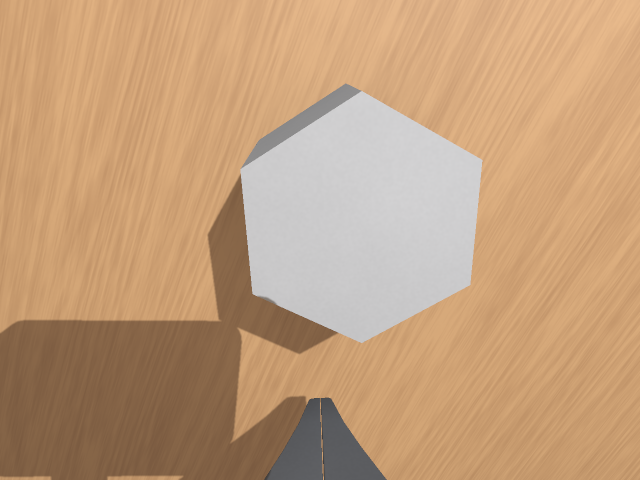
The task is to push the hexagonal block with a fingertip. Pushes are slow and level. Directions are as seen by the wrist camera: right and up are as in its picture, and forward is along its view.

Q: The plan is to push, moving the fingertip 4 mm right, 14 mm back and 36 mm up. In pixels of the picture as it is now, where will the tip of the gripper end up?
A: [339, 270]

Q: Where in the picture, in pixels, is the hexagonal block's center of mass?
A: [353, 204]

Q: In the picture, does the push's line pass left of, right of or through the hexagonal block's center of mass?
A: Through it

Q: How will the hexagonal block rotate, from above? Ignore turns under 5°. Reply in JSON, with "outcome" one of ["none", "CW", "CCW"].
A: {"outcome": "none"}

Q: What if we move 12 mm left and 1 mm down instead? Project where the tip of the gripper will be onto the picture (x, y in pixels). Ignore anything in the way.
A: [275, 406]

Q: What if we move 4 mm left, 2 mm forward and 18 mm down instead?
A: [303, 468]
